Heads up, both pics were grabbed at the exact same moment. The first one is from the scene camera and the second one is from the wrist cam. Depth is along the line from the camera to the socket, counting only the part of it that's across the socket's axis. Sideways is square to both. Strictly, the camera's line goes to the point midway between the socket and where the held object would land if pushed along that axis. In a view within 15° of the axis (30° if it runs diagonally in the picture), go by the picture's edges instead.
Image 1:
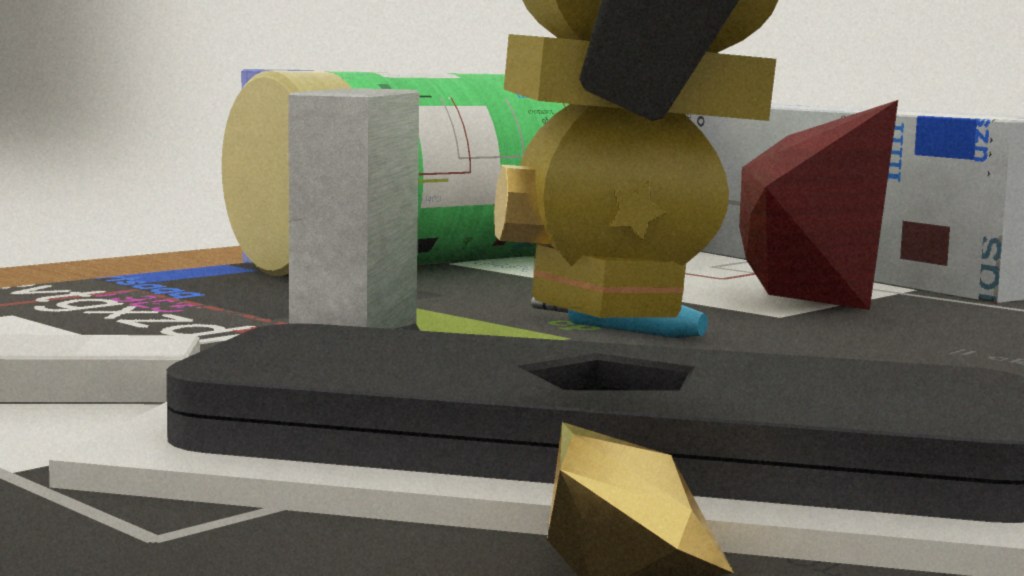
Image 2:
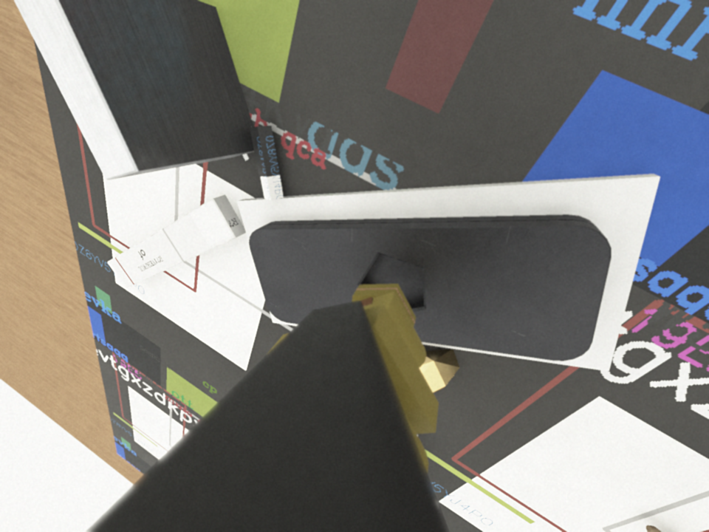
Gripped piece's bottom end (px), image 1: (607, 304)
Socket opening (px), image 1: (611, 372)
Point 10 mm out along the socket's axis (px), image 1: (613, 315)
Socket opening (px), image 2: (393, 286)
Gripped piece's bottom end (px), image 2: (383, 306)
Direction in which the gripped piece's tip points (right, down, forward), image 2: [0.32, -0.43, 0.85]
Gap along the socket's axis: 12.1 mm
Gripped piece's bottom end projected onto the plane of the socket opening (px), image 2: (392, 291)
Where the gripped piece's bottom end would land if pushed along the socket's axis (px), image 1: (605, 375)
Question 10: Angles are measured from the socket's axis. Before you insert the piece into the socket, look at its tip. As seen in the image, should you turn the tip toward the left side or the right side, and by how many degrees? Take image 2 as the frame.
The right side, 3 degrees
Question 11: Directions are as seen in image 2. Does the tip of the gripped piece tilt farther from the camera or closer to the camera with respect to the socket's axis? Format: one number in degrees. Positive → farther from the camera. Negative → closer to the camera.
2
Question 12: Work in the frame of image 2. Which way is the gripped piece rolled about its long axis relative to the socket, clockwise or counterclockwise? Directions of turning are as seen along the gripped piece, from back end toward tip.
Counterclockwise
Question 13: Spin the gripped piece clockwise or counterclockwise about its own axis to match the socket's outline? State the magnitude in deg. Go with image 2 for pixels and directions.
22° clockwise
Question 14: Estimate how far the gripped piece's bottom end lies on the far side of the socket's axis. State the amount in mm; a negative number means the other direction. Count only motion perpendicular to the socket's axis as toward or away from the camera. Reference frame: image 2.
2.3
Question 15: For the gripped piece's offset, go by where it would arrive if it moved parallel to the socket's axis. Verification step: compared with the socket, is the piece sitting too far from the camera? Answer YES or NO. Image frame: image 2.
YES
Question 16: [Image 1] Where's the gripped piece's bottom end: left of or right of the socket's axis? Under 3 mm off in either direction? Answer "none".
none
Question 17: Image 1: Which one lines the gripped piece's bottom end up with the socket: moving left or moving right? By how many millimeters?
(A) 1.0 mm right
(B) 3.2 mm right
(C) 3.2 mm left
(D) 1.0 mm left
A
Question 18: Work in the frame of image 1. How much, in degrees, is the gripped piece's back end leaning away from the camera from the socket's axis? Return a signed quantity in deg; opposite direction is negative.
-1
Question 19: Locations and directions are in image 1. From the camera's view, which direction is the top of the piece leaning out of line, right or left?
Right
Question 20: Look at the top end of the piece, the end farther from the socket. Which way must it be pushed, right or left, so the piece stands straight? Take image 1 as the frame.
Left
